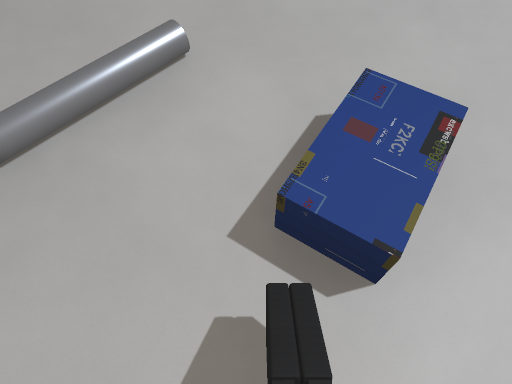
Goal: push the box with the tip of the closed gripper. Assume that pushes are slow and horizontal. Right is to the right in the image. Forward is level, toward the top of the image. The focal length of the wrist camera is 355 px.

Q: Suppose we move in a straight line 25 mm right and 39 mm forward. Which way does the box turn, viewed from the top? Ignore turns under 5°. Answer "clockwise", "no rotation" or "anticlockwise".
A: no rotation

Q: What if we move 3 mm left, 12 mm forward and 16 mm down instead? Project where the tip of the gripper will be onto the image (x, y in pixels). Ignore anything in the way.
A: [276, 288]

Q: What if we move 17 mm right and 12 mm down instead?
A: [331, 317]
